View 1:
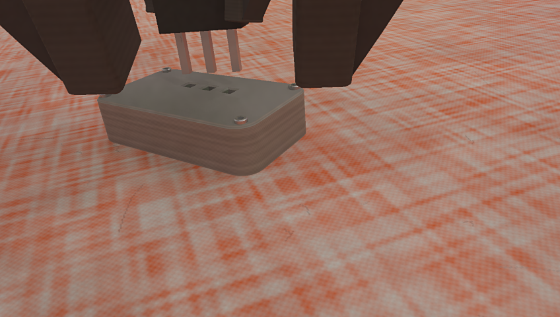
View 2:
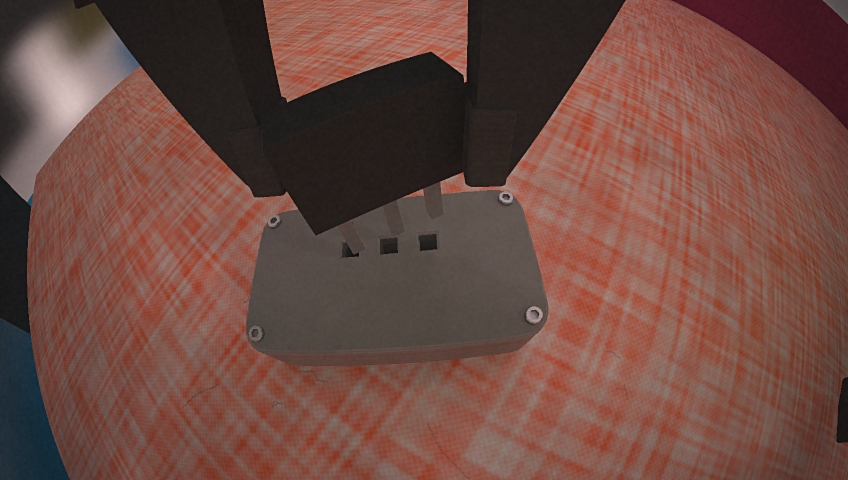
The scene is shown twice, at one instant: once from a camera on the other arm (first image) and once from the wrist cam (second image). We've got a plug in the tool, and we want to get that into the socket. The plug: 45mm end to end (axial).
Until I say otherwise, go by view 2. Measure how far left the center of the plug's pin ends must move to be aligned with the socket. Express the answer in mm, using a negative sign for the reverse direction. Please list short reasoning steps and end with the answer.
Tip at [396, 229], socket at [388, 244]
Gap along the axis ≈ 7.8 mm
Pushed straight in, it lands at [400, 243]
Its miss has a component of 11.5 px right
Scale that way ≈ 3.3 px/mm
Offset = 11.5 / 3.3 = 3.5 mm
So: 3.5
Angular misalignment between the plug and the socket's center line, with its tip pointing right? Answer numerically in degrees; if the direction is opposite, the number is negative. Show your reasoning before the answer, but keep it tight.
Tip at [396, 229]
30 mm back along its center line: [372, 149]
If it were straight, that would be at [378, 151]
The difference has a component of 5.2 px left
At about 4.81 px/mm, that's 5.2 / 4.81 = 1.1 mm
Its back end leans asin(1.1 / 30) = 2° that way, so its tip points right
So: 2
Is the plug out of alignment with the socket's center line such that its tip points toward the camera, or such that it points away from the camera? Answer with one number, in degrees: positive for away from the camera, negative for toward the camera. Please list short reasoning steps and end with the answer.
If it were straight, the plug would be seen about 34° from end-on
It's seen about 36° from end-on
Its back end leans 36 - 34 = 2° away from the camera, so its tip points toward the camera
So: -2
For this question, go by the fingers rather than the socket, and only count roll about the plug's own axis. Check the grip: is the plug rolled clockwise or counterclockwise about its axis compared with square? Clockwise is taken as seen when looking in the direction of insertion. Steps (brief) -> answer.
Across its tip, its midline runs from [351, 249] to [440, 210]
Square in the fingers, that would run from [349, 233] to [445, 225]
So it's rolled about 24° counterclockwise
So: Counterclockwise
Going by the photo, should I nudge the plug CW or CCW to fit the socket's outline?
Nudge it 21° CW.
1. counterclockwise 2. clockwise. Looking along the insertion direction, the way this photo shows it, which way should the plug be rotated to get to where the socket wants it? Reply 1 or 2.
2
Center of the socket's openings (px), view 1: [208, 87]
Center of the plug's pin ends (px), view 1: [212, 71]
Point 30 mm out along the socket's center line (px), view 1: [198, 21]
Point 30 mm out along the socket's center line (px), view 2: [368, 177]
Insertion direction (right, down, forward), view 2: [0.06, 0.52, 0.85]
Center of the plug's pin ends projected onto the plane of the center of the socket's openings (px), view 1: [214, 88]
